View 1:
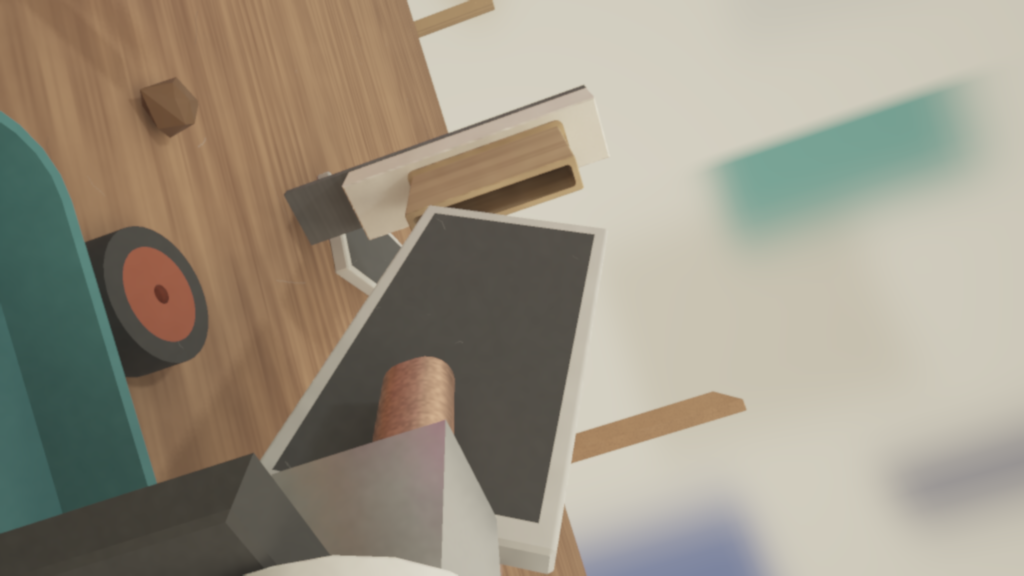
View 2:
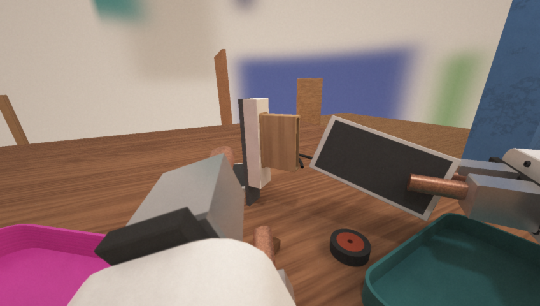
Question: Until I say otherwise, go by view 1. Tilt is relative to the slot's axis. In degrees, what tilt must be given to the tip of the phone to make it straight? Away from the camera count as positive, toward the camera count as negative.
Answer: +5°
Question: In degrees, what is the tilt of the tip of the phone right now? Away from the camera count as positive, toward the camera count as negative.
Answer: -5°
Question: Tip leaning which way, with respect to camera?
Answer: Toward the camera.
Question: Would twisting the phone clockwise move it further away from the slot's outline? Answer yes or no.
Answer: Yes
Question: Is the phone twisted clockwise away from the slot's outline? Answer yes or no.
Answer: Yes
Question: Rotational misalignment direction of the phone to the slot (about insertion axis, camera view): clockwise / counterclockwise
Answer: clockwise
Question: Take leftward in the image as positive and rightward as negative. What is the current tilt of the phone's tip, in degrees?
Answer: -17°
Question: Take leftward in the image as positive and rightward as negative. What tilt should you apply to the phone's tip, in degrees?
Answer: 17°
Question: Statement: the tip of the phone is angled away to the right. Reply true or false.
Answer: true
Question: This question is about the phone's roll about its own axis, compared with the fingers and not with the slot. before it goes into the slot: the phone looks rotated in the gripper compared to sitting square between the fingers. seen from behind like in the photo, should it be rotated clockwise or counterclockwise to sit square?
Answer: counterclockwise
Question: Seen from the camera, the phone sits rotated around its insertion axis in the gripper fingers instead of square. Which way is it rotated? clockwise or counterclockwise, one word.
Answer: clockwise
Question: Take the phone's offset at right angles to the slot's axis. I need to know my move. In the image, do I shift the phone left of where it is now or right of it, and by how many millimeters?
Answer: Left of it, 5.8 mm
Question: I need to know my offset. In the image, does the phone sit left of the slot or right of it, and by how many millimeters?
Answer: Right of it, 5.8 mm
